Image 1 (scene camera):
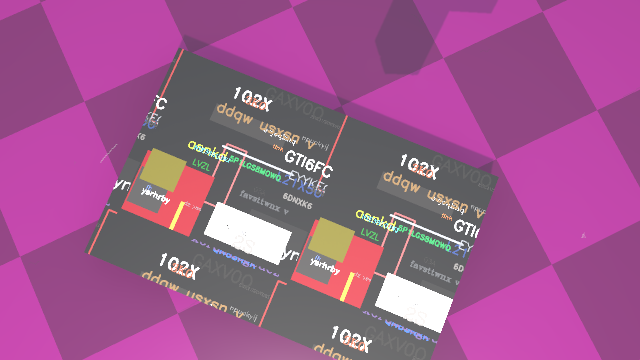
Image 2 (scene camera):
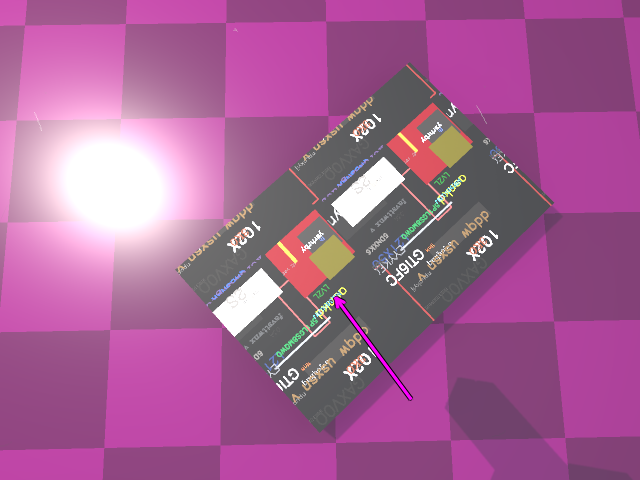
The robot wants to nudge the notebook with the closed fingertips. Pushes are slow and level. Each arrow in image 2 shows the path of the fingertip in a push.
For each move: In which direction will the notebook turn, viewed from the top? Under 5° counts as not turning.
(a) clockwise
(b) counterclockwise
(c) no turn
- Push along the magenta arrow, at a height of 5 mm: a
